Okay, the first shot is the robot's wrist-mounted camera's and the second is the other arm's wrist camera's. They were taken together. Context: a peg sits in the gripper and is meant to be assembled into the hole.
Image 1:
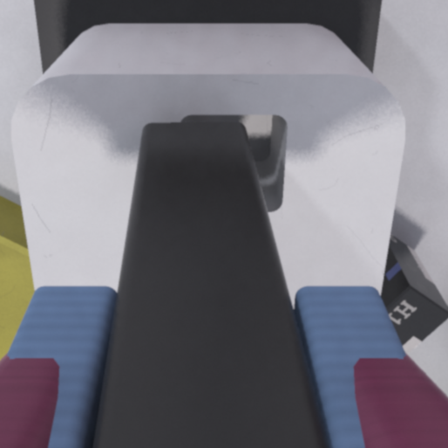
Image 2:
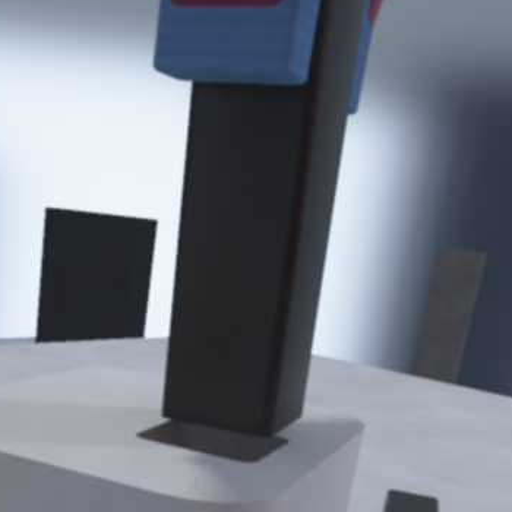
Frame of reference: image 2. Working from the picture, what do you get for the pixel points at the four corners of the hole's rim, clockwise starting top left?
(130, 436), (182, 415), (293, 439), (252, 465)
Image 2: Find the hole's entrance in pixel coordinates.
(214, 437)
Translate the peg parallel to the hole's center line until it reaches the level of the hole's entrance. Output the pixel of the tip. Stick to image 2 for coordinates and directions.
(230, 430)
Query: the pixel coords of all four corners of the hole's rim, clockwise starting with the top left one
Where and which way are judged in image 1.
(178, 114), (288, 114), (282, 212), (180, 212)
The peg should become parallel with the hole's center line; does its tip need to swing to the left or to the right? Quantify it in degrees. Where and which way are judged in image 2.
left, 2 degrees
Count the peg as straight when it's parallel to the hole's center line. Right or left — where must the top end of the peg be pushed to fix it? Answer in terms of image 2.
It must be pushed to the right.
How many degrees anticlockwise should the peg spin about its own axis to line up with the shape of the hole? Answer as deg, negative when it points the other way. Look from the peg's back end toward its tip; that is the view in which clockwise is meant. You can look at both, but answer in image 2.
0
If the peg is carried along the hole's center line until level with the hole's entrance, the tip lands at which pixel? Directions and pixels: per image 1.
(194, 164)
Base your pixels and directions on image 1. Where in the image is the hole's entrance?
(232, 165)
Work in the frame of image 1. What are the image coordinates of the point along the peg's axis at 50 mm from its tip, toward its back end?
(203, 350)
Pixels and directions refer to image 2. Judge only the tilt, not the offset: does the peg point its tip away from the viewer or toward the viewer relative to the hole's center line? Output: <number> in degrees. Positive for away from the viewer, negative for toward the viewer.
2
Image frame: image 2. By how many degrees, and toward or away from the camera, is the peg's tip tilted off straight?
2 degrees, away from the camera.
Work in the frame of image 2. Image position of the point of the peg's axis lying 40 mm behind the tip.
(264, 159)
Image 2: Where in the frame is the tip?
(232, 415)
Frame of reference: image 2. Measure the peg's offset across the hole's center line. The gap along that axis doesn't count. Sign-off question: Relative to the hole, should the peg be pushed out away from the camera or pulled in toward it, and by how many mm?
In toward the camera, 6.8 mm
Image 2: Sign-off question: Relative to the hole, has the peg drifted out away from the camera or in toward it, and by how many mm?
Out away from the camera, 6.8 mm
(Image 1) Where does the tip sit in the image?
(194, 170)
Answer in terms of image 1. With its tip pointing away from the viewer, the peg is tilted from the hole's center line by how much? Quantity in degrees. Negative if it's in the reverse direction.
-1
